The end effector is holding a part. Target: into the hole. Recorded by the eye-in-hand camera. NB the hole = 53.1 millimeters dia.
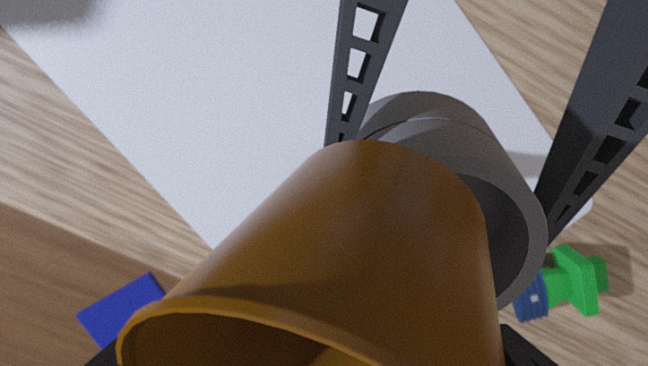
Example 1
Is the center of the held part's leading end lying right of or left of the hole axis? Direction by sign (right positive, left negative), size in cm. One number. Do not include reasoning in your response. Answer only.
-1.22
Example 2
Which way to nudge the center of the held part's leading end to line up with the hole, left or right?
Right
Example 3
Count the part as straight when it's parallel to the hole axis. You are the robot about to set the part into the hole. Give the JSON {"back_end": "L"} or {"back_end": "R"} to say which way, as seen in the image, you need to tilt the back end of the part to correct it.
{"back_end": "R"}
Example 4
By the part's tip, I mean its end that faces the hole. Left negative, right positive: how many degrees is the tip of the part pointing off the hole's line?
19°
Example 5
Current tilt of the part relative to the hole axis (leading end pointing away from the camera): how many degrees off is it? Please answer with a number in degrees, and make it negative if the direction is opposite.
-6
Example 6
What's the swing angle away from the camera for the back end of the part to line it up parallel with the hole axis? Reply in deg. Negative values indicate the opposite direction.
-6
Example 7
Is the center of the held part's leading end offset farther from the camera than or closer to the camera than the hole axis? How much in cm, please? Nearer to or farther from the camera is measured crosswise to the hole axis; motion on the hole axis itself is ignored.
2.16 cm closer
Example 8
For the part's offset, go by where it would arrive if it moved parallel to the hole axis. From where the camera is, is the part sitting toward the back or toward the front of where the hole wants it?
front
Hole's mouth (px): (434, 251)
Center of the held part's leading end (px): (381, 221)
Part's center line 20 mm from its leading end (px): (359, 283)
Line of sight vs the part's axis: 47°
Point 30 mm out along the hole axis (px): (455, 333)
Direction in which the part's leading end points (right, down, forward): [0.34, -0.58, 0.74]
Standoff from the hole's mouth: 1.12 cm
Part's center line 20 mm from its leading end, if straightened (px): (388, 275)
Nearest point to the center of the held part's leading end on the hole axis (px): (441, 278)
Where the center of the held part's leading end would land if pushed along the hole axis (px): (378, 197)
